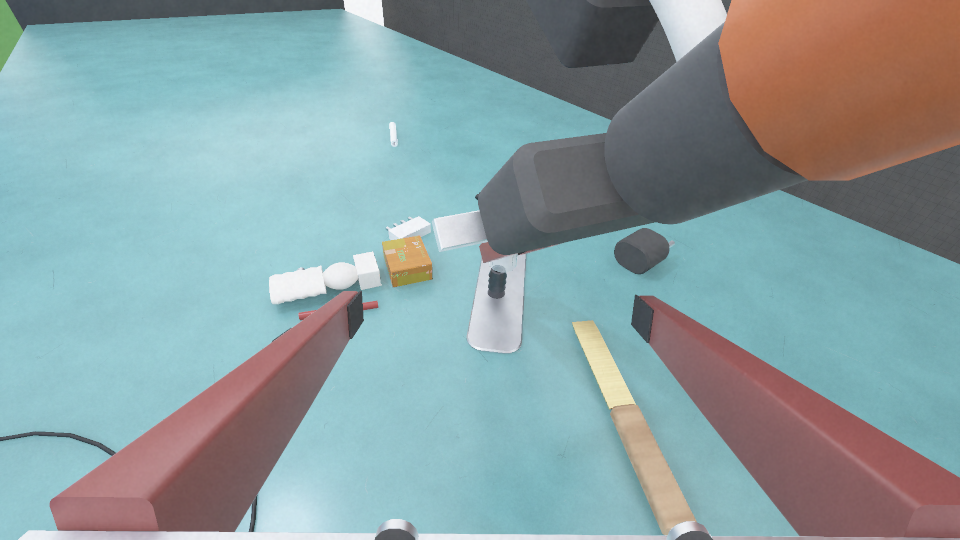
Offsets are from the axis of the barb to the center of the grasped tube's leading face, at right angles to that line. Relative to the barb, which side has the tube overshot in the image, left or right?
Right

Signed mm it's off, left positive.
-3 mm

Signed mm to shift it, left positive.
3 mm

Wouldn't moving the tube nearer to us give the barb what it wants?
No

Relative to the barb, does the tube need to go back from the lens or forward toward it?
Back from the lens, 5 mm.

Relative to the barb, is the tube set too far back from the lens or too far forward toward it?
Too far forward toward the lens, 5 mm.
